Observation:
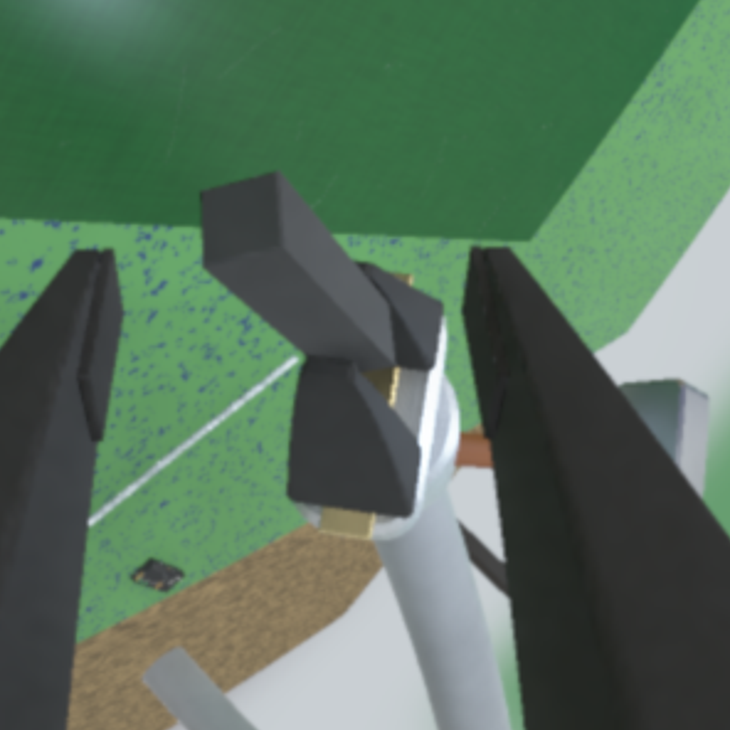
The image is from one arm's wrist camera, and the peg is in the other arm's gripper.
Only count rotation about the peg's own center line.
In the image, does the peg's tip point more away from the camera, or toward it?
toward
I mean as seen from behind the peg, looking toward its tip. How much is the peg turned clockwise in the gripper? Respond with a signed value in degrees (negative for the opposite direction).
15.5
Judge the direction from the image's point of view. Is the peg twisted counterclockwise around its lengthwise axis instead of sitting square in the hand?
yes
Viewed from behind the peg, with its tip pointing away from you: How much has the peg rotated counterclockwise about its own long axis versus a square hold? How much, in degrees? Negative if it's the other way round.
-15.5
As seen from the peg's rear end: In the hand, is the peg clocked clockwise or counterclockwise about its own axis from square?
clockwise
